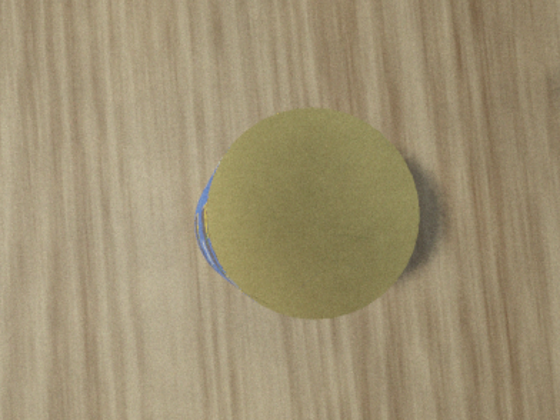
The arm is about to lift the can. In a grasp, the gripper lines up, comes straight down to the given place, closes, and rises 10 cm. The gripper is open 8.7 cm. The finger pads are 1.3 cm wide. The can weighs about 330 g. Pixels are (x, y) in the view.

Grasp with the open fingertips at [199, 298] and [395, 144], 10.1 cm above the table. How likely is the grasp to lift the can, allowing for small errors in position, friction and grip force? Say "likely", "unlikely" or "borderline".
likely
